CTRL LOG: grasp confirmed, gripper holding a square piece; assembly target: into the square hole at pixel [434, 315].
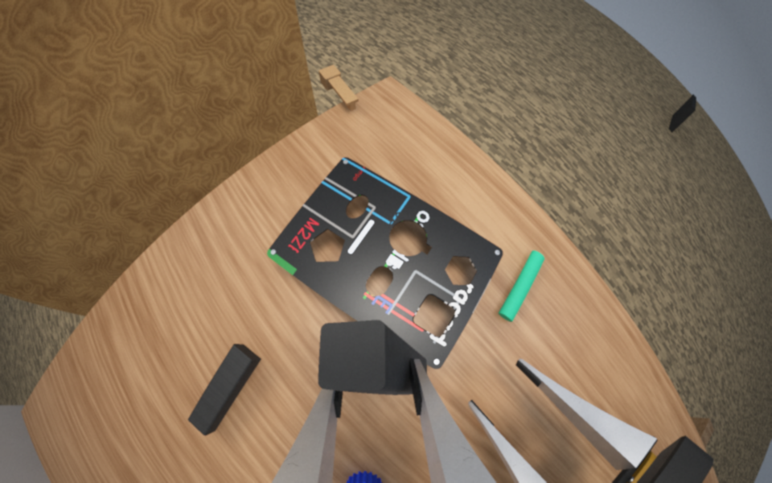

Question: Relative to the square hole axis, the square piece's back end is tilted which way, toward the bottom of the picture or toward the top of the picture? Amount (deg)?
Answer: 11 degrees up

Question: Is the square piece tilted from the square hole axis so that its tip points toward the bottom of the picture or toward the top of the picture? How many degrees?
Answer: 11 degrees down

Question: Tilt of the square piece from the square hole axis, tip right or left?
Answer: Right

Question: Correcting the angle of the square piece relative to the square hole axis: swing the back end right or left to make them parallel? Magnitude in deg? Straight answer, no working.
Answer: 18 degrees right

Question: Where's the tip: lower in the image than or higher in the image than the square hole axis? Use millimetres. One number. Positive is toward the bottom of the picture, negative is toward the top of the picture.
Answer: 39.7

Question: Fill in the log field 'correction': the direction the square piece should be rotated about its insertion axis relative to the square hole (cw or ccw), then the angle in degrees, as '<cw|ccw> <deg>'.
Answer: cw 35

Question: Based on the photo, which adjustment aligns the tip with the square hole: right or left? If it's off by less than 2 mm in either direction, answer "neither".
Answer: Right

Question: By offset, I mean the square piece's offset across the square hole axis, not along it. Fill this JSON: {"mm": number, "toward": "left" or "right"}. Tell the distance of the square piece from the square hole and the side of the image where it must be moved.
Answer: {"mm": 24.5, "toward": "right"}
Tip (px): (408, 376)
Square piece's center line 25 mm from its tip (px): (398, 373)
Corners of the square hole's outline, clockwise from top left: (429, 292), (457, 310), (440, 339), (411, 321)
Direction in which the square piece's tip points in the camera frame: [0.27, 0.50, 0.82]
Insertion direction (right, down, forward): [-0.04, 0.33, 0.94]

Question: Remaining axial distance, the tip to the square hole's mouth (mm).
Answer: Can't tell exactly from nearly end-on: roughly 26 to 49 mm. A look from the side would help.
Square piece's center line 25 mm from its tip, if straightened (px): (413, 382)
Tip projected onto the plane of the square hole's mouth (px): (402, 369)
